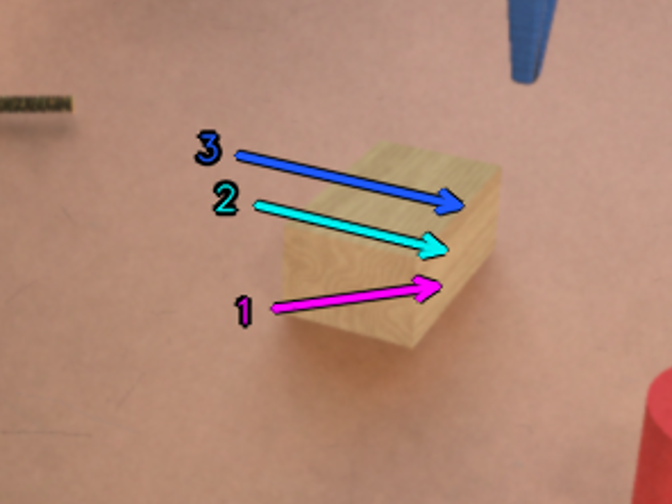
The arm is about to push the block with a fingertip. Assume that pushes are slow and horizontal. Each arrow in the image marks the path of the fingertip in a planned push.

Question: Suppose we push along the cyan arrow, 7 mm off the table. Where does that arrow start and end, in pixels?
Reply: From (257, 205) to (442, 249)

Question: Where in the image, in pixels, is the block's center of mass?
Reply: (395, 237)

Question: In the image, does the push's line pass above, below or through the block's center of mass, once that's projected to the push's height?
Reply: Above it

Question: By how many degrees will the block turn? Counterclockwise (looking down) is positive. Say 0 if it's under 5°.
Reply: -38
